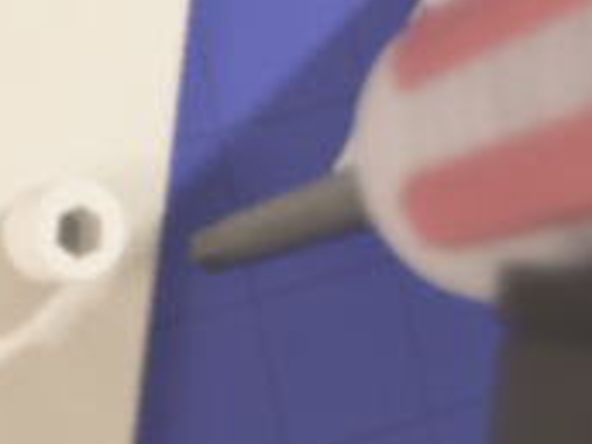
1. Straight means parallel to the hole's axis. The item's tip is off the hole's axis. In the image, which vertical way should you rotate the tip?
Up
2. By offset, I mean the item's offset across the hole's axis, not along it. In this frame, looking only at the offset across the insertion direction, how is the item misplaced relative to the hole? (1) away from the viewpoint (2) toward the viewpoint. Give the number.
1
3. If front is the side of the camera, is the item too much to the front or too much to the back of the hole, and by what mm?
Too much to the back, 8.5 mm.
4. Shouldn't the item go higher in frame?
Yes
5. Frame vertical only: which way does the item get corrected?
Toward the top
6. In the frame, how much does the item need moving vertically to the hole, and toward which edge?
1.0 mm, toward the top edge
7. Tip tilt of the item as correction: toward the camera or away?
As correction, the tip should be tilted 16° toward the camera.
